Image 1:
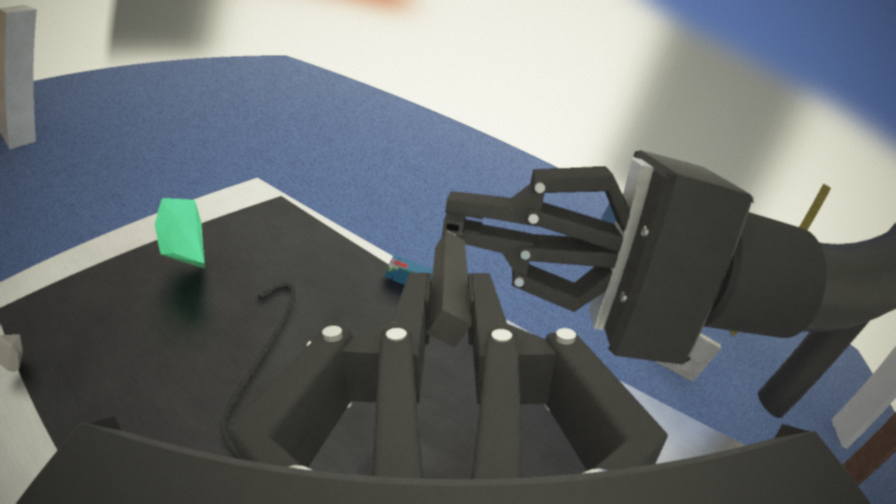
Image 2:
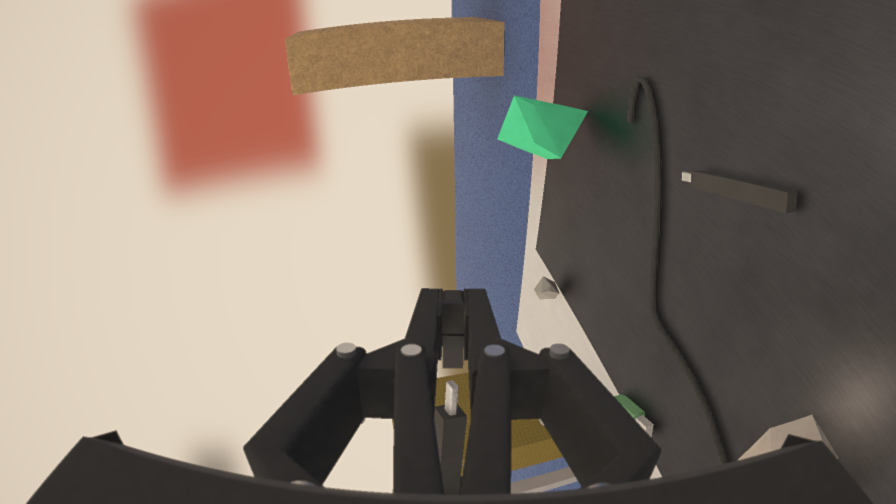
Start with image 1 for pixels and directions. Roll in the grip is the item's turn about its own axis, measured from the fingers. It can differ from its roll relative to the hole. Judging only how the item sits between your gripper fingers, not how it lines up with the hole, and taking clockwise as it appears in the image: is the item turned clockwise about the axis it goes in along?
Yes
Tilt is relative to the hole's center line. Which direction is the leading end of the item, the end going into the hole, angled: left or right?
left
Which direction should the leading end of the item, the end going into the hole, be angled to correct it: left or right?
right
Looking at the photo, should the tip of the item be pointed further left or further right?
It should be pointed further right.
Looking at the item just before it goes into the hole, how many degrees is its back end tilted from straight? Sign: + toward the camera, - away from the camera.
+4°
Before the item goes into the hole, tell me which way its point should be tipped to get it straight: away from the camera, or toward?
Toward
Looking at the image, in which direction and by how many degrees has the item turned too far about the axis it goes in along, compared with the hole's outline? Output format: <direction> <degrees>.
clockwise 23
